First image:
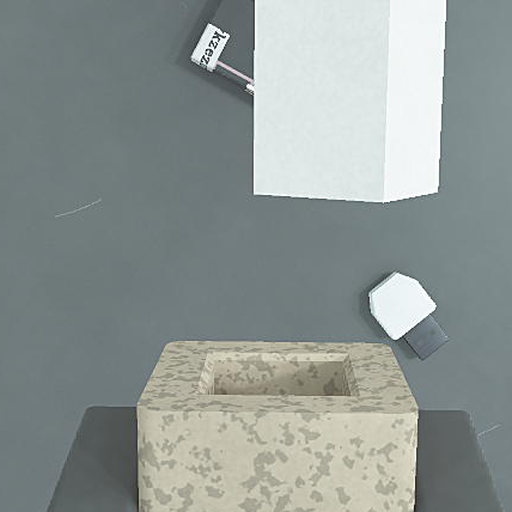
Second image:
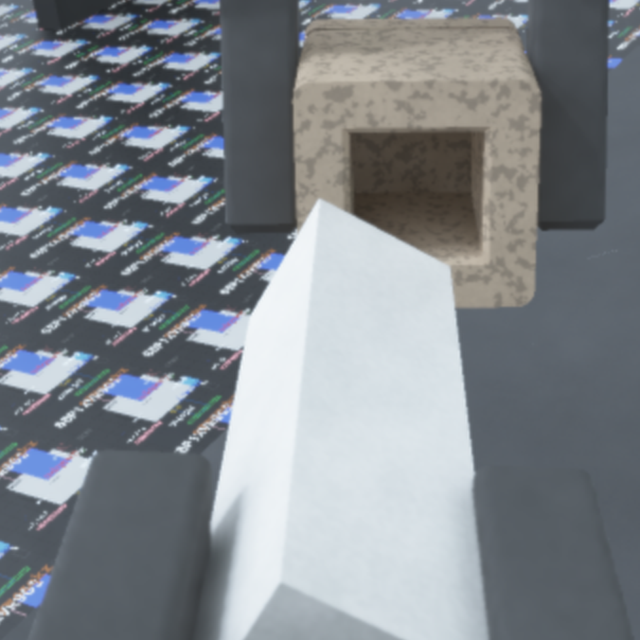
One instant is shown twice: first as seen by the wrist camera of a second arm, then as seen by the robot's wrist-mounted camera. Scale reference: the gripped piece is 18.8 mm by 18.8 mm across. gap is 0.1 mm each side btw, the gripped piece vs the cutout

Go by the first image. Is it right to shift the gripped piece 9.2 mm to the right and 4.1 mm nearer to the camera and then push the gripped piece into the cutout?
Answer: Not yet. That move goes the wrong way. Turn the gripped piece 30.0° anticlockwise, as seen from its back end. Move the gripped piece 9.2 mm to the left and 4.1 mm nearer to the camera. Then slide it straight in.
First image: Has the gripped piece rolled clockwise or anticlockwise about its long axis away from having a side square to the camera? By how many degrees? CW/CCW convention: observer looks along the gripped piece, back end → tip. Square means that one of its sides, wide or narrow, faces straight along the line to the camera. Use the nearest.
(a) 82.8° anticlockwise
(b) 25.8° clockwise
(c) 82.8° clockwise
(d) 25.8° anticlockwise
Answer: b
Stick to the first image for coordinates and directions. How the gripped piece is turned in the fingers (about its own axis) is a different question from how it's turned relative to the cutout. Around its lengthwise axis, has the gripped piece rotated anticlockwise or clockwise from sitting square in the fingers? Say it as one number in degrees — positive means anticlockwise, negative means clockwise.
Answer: -26.8
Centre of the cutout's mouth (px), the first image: (278,372)
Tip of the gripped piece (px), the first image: (348,193)
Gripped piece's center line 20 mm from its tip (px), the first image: (352,42)
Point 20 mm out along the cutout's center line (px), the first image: (279,228)
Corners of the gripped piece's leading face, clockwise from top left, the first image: (253,194), (319,185), (437,192), (383,202)
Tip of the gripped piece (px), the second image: (349,292)
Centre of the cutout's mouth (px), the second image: (416,198)
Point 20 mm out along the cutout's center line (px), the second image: (420,251)
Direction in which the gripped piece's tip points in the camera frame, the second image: [0.01, -0.38, 0.92]
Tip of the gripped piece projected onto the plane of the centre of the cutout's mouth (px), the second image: (352,223)
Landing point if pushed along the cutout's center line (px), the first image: (343,366)
